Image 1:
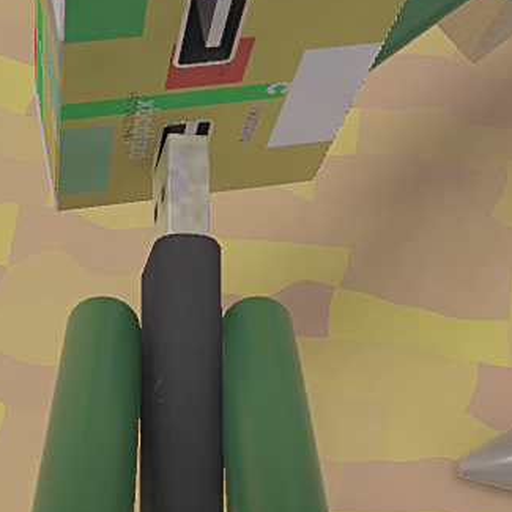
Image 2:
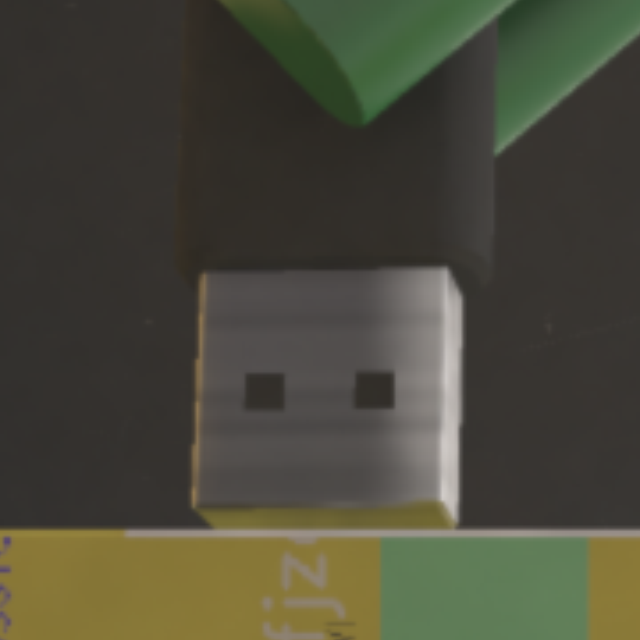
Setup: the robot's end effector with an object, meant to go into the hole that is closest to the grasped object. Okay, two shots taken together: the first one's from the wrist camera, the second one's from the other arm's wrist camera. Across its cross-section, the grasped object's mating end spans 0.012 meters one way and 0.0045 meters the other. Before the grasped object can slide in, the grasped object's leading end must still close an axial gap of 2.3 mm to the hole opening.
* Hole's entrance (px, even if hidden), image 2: x=266, y=566
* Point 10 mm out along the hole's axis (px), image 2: x=266, y=356
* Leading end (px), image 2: x=326, y=520
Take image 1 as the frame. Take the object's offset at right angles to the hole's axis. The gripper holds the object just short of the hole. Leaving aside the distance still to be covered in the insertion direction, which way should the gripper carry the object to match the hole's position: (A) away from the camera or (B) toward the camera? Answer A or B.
A
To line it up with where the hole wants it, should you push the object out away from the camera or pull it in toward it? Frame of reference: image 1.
Push out
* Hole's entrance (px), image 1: x=181, y=149
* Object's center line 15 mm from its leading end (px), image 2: x=335, y=224
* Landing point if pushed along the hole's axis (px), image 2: x=326, y=567
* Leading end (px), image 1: x=179, y=157
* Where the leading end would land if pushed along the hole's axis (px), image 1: x=176, y=139
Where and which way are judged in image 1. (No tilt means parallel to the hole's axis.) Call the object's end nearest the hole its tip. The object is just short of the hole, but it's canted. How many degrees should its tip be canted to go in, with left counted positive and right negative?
+10°
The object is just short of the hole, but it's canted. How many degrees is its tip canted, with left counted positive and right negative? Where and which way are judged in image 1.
-10°
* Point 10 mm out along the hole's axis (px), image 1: x=197, y=229
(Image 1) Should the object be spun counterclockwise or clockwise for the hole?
Counterclockwise
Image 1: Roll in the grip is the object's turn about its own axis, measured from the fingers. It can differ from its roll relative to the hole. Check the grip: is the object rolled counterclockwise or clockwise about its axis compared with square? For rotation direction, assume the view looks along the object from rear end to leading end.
Clockwise
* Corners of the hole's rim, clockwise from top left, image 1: x=164, y=125, x=211, y=120, x=196, y=170, x=153, y=175
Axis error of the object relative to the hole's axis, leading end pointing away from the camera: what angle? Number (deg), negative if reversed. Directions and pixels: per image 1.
2
